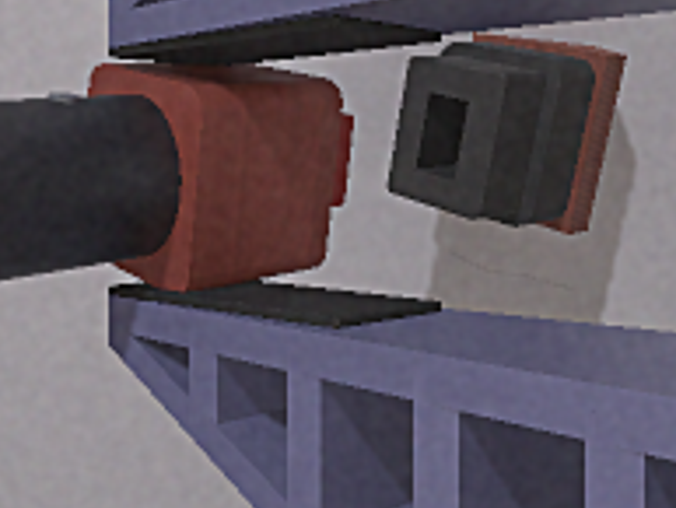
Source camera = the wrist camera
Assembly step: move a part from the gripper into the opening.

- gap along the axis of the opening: 27.8 mm
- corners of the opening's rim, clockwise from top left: [429, 92], [469, 101], [454, 180], [415, 169]

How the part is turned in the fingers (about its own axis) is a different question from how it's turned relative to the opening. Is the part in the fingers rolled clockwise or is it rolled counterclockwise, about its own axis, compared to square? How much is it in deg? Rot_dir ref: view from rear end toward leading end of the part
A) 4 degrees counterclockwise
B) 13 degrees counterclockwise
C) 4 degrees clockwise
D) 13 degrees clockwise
D

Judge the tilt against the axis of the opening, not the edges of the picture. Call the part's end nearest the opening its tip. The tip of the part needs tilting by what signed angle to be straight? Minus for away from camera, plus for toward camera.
-3°

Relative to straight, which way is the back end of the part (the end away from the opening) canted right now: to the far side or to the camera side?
Far side
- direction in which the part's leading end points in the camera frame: [0.80, -0.08, 0.59]
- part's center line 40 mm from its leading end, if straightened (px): [47, 179]
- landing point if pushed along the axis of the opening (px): [465, 143]
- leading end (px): [331, 154]

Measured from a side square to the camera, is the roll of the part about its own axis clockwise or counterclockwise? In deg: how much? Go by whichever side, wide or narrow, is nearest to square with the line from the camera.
clockwise, 17 degrees

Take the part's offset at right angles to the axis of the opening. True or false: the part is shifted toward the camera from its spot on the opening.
True

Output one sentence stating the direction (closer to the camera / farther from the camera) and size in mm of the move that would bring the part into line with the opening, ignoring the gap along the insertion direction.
Move it 3.6 mm farther from the camera.
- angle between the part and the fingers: 94 degrees
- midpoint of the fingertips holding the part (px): [162, 171]
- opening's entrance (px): [441, 136]
